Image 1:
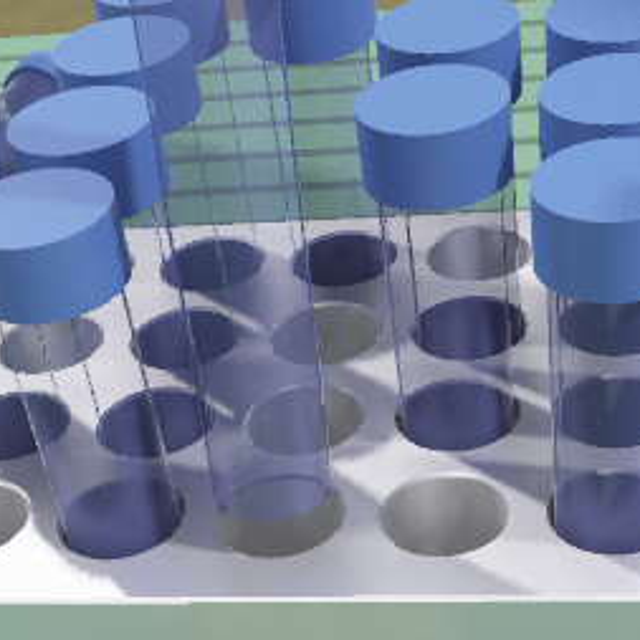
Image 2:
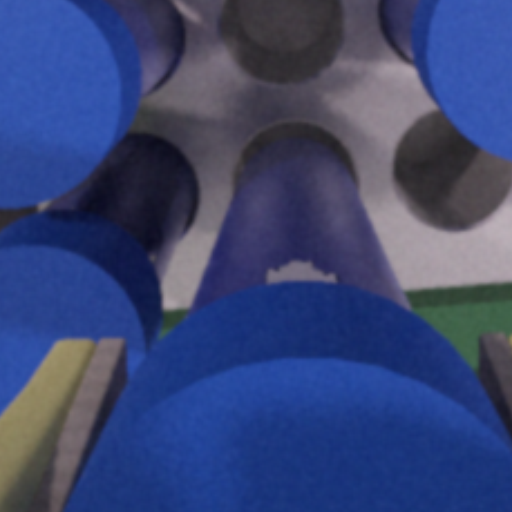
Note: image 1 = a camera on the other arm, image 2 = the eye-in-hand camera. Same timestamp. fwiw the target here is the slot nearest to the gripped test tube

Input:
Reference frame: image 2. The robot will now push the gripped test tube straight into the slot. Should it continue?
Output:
No. Tilt the gripped test tube's tail end 6 degrees away from the camera, pivoting on its tip. Shift the gripped test tube 1 mm toward the camera. Then guide it straight in.
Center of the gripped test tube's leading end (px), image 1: (273, 492)
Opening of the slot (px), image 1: (280, 515)
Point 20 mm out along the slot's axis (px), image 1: (264, 433)
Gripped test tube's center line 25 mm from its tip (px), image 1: (257, 378)
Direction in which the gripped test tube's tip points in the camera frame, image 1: [0.09, 0.77, 0.63]
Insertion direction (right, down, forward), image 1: [0.12, 0.69, 0.71]
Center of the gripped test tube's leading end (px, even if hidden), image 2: (295, 196)
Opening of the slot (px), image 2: (295, 182)
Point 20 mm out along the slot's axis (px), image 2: (295, 212)
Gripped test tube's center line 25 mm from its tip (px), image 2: (296, 223)
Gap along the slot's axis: 7 mm
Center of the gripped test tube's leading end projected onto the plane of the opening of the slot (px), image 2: (295, 187)
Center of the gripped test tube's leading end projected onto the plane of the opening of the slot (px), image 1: (279, 518)
